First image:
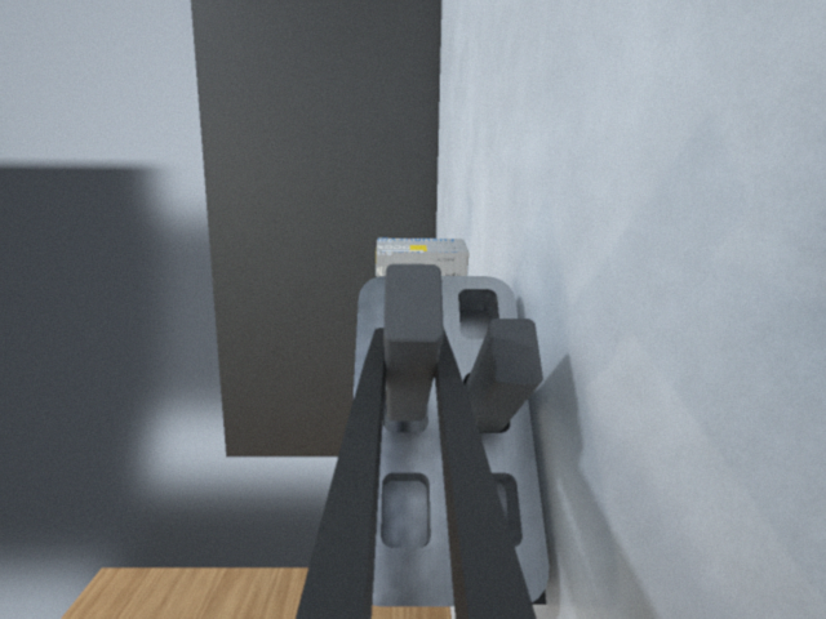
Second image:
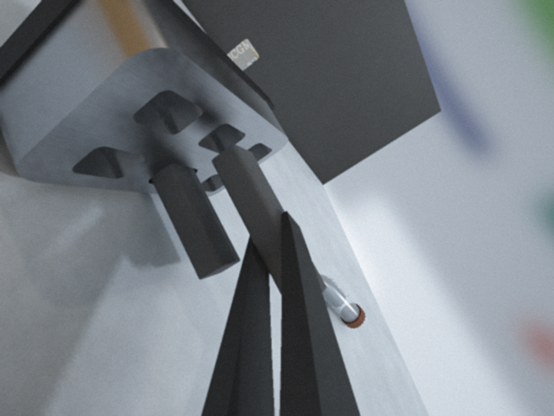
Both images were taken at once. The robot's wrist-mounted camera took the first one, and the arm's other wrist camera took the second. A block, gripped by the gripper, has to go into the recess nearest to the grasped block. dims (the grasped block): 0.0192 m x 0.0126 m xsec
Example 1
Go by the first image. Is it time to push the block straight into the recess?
Yes. It's lined up and straight, so push it straight in.
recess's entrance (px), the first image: (405, 401)
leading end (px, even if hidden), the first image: (406, 393)
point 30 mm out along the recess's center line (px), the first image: (407, 371)
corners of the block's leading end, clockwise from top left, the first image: (389, 367), (423, 368), (424, 420), (388, 420)
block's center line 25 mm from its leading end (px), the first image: (408, 367)
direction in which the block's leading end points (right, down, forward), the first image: [-0.02, 0.47, 0.88]
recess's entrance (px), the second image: (223, 139)
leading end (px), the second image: (232, 156)
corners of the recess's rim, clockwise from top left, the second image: (194, 144), (224, 121), (248, 135), (221, 154)
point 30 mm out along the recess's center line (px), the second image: (255, 199)
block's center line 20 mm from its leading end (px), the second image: (253, 196)
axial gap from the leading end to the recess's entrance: 0.9 cm
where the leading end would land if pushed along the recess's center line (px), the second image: (223, 139)
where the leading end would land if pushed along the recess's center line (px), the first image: (405, 400)
